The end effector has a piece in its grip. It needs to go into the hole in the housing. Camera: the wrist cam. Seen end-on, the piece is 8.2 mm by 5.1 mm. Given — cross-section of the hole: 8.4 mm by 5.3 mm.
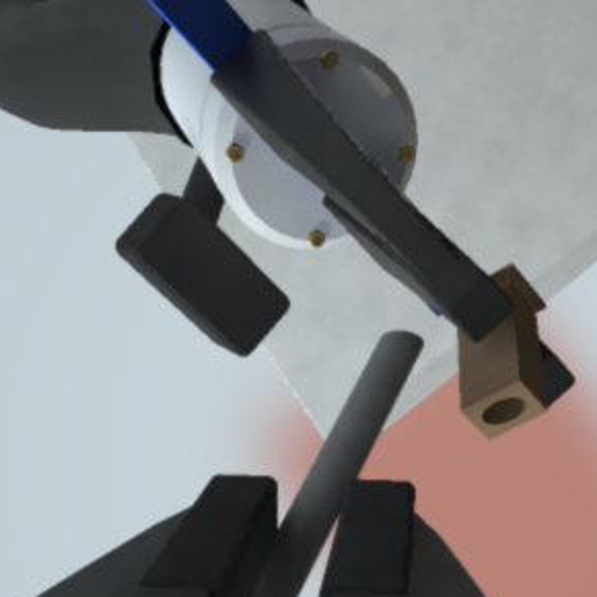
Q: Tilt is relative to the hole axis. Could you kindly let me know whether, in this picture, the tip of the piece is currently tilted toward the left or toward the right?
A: The tip is tilted toward the right.

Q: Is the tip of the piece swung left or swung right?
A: It's swung right.

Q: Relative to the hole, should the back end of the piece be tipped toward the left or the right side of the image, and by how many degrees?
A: Toward the right side, 20 degrees

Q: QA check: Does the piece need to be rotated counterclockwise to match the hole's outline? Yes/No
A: Yes

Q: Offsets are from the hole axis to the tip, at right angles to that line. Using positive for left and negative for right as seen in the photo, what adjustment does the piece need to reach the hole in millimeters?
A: -16 mm

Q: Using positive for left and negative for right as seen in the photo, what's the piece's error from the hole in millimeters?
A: +16 mm

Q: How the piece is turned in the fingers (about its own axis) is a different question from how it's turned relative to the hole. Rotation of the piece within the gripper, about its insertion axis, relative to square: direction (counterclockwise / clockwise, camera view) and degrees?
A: counterclockwise, 27°

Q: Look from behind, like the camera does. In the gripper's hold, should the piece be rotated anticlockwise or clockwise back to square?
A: It should be rotated clockwise by 27 degrees.

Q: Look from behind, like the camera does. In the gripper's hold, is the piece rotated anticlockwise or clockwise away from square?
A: It's rotated anticlockwise by 27 degrees.

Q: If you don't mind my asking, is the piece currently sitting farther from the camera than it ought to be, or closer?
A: closer

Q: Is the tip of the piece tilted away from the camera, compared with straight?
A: No

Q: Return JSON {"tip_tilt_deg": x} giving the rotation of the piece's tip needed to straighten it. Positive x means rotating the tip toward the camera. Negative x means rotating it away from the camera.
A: {"tip_tilt_deg": -4}

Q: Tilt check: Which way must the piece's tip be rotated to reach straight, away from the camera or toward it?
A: The tip must be rotated 4° away from the camera.
